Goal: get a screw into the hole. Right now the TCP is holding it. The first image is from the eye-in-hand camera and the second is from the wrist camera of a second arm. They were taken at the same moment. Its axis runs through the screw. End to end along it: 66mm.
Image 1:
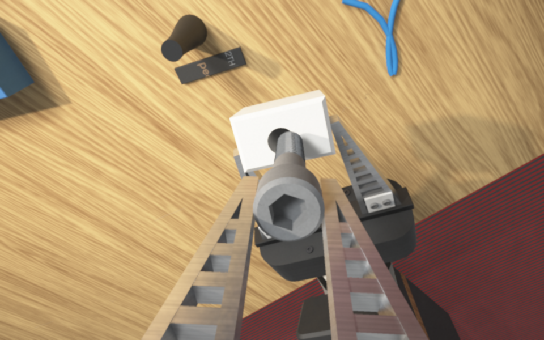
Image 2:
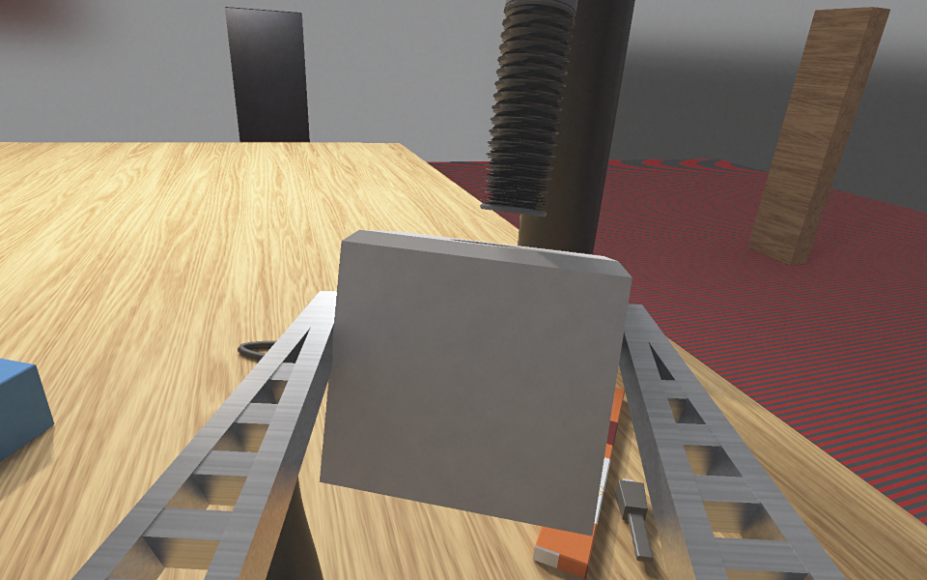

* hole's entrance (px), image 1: (281, 141)
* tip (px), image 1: (290, 143)
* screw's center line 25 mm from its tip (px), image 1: (289, 161)
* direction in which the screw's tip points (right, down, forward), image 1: [0.06, -0.34, 0.94]
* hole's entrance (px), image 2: (484, 243)
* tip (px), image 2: (512, 212)
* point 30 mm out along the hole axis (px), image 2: (506, 67)
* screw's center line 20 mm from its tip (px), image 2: (528, 92)
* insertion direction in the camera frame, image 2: [-0.12, 0.99, 0.11]
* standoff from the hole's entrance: 5.8 mm
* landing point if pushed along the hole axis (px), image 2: (508, 246)
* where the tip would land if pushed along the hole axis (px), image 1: (290, 140)
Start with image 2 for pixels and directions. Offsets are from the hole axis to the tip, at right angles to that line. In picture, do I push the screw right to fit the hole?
No
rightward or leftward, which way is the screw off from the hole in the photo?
rightward
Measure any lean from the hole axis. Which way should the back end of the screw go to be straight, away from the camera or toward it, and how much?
Away from the camera, 2 degrees.
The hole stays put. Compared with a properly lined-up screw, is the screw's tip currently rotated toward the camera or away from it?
The tip is rotated 2° away from the camera.
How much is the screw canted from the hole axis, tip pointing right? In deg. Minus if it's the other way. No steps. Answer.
0
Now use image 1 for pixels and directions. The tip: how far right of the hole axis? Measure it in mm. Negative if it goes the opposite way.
+4.3
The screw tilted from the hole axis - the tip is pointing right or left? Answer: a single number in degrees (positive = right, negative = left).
-1
